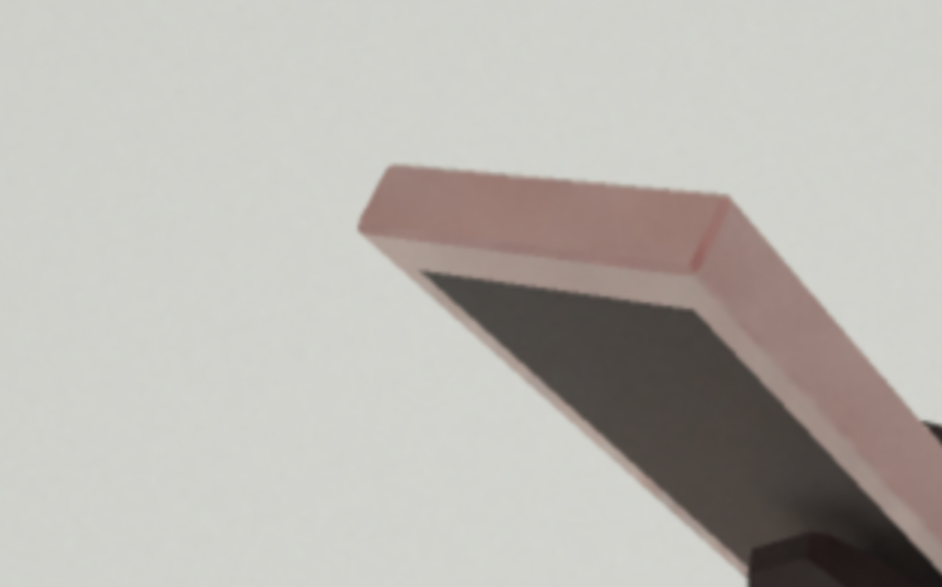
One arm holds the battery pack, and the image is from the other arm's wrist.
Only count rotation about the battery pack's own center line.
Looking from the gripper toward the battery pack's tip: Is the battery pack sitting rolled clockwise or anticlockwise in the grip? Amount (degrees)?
anticlockwise, 17.5°
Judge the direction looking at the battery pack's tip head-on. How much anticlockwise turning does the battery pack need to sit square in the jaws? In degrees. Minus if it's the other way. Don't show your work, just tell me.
17.5
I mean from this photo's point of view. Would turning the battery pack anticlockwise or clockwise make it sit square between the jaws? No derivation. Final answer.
anticlockwise
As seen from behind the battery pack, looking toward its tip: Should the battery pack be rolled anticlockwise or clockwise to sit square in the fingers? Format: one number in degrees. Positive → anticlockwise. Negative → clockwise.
-17.5
